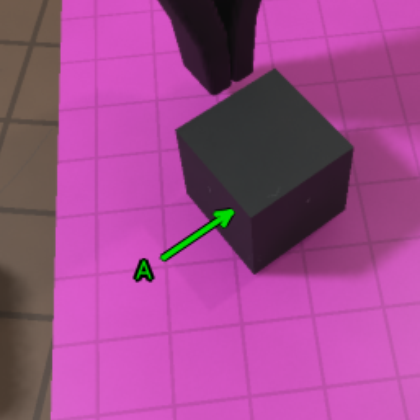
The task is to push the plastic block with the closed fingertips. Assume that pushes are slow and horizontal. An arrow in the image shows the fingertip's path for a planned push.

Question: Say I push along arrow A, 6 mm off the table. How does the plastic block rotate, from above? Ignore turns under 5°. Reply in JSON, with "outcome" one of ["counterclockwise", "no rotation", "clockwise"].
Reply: {"outcome": "no rotation"}
